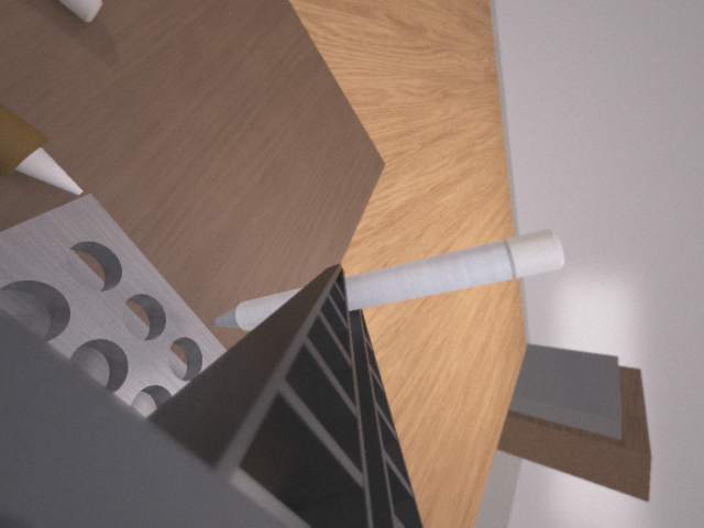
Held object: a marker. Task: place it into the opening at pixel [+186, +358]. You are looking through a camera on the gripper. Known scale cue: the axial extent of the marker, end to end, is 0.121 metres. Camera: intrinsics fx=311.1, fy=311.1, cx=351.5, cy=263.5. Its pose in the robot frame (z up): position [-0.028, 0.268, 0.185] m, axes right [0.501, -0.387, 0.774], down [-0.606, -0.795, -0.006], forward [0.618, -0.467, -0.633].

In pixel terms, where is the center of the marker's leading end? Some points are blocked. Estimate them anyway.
(209, 323)
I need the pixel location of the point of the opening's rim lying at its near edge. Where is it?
(169, 365)
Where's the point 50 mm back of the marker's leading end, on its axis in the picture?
(318, 300)
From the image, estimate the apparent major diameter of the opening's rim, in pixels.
44 px
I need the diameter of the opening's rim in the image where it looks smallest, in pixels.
34 px
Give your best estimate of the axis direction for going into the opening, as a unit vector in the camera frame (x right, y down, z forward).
[-0.92, 0.33, 0.21]
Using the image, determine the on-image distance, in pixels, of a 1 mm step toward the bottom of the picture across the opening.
2.7
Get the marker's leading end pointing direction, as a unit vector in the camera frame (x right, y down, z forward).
[-0.90, 0.23, 0.36]
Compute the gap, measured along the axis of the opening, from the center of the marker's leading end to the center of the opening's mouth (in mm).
6 mm
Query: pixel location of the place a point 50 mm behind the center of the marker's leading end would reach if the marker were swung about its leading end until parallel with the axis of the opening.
(322, 284)
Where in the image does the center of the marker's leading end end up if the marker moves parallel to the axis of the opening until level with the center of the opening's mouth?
(196, 328)
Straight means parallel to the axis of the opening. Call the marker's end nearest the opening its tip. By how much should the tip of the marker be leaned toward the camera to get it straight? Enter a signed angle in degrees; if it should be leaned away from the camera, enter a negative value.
9°
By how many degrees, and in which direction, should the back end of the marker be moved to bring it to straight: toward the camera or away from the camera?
9°, away from the camera
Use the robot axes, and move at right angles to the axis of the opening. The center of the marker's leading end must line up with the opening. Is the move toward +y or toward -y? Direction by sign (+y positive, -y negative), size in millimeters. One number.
-3
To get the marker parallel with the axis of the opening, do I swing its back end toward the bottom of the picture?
no
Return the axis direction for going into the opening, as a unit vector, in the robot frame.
[-0.53, 0.00, -0.85]
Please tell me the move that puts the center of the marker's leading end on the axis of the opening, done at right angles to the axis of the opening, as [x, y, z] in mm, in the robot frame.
[-11.1, -3.1, 7.0]
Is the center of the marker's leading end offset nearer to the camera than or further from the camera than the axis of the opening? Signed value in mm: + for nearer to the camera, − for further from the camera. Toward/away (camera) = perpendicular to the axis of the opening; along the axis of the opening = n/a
-9
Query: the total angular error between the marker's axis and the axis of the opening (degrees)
10°
